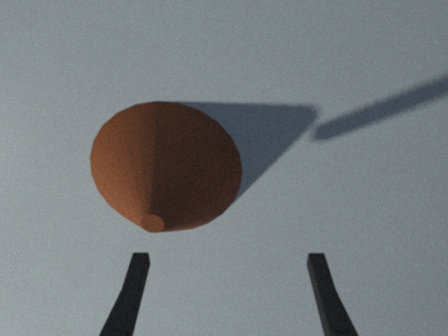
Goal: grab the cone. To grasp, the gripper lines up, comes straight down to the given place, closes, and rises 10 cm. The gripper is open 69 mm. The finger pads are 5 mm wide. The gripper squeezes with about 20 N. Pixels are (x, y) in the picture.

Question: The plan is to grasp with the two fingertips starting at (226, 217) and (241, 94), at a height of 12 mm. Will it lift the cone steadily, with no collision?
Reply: No
